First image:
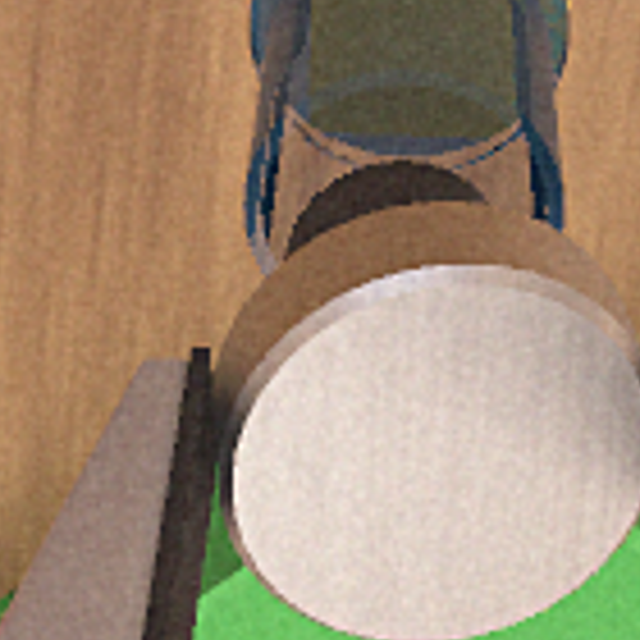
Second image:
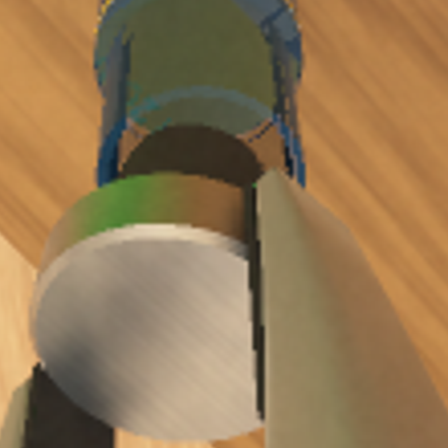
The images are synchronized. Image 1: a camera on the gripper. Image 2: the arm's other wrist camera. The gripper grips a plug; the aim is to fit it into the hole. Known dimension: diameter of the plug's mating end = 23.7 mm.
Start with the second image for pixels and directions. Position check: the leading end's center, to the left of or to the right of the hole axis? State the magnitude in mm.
0.8 mm left
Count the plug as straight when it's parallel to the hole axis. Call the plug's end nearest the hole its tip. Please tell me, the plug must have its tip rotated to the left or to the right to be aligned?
To the left.
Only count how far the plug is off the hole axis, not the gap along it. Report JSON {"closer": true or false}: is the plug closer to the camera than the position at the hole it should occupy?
{"closer": true}
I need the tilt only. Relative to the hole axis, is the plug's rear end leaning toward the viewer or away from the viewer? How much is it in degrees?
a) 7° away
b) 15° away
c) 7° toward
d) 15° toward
a
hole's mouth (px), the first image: x=404, y=211
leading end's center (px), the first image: x=393, y=256
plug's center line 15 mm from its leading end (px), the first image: x=420, y=366
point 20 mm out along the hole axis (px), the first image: x=400, y=358
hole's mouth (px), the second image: x=201, y=178
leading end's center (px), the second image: x=195, y=181
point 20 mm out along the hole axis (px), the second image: x=203, y=274
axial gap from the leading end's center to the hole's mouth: 3.7 mm
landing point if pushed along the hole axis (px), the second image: x=194, y=165
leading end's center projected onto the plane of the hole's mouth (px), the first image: x=394, y=231
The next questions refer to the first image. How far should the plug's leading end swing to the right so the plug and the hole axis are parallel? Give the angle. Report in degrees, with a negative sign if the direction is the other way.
9
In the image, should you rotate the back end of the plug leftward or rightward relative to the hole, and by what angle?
Leftward, 9°
